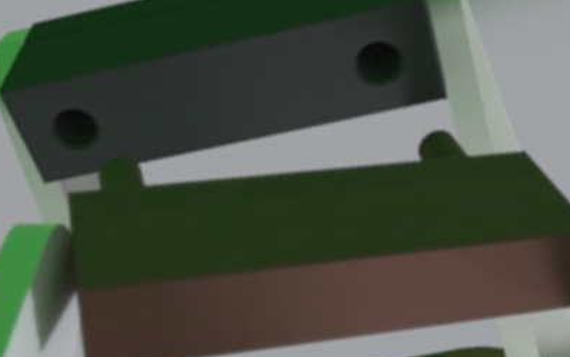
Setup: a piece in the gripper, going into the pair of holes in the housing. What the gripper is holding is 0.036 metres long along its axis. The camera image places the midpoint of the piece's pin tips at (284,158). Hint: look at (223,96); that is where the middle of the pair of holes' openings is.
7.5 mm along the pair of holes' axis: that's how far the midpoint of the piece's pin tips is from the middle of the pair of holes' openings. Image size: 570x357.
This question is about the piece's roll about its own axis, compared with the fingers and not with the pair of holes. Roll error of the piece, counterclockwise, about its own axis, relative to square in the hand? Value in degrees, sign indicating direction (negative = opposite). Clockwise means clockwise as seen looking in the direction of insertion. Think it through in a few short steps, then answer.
Across its leading end, its midline runs from (98,175) to (453,144)
Square in the fingers, that would run from (99,180) to (453,138)
So it's rolled about 2° clockwise
=> -2

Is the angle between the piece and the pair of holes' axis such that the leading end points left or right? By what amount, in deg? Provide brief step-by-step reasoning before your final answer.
Leading end at (284,158)
30 mm back along its center line: (338,271)
If it were straight, that would be at (273,292)
The difference has a component of 61.3 px right
At about 7.93 px/mm, that's 61.3 / 7.93 = 7.7 mm
Its back end leans asin(7.7 / 30) = 15° that way, so its leading end points left
=> Left, 15 degrees

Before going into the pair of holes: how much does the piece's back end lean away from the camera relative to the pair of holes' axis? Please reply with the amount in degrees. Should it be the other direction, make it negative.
-7

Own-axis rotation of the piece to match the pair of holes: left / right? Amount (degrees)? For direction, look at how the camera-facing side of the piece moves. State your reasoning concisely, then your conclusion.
Across its leading end, its midline runs from (98,175) to (453,144)
Matched to the pair of holes, that would run from (111,223) to (450,96)
So it's rolled about 18° right
=> Left, 18 degrees

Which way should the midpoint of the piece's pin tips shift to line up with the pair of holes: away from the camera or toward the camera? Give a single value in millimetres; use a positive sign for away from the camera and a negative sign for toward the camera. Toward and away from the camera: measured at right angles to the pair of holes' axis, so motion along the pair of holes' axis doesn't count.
-4.8

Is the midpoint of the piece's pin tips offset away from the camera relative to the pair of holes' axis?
Yes

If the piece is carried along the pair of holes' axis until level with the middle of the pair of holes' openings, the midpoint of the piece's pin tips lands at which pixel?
(286,131)
